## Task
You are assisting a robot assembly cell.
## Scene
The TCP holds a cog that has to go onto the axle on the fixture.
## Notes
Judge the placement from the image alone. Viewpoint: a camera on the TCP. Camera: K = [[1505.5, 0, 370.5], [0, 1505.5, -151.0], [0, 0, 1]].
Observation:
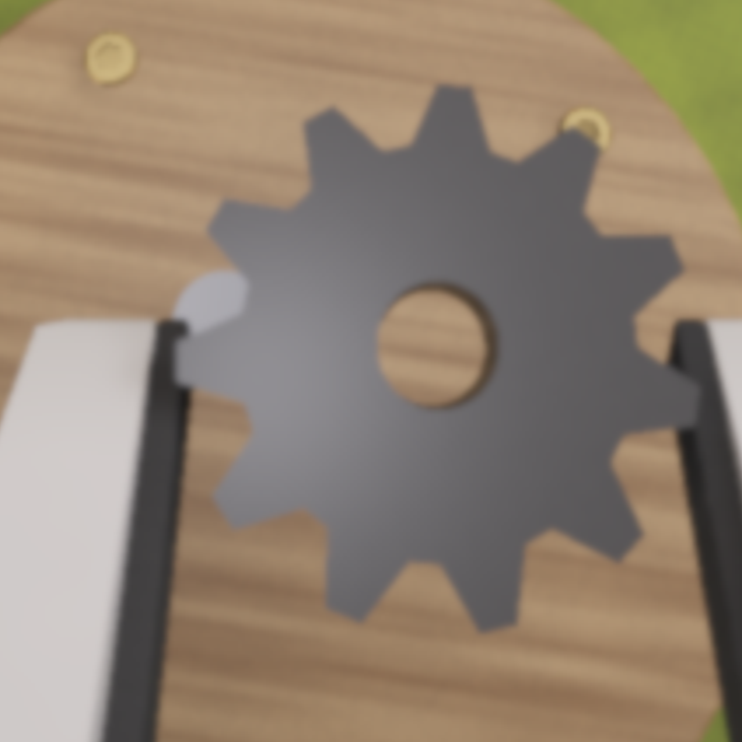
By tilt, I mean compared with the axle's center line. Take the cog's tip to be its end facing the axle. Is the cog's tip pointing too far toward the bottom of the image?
Yes
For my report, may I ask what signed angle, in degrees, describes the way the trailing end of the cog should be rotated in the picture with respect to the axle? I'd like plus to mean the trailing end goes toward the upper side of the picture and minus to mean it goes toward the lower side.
-2°
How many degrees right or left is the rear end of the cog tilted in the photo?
2° left.
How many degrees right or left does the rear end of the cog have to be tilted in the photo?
2° right.
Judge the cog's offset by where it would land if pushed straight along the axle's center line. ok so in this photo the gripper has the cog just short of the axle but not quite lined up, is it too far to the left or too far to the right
too far to the right
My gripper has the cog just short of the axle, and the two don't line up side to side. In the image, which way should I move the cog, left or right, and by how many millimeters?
Left, 12.9 mm
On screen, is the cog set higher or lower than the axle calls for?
lower
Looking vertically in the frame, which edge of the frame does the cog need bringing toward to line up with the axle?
The top edge
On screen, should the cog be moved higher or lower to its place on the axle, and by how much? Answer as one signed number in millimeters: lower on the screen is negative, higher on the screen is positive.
+1.4 mm
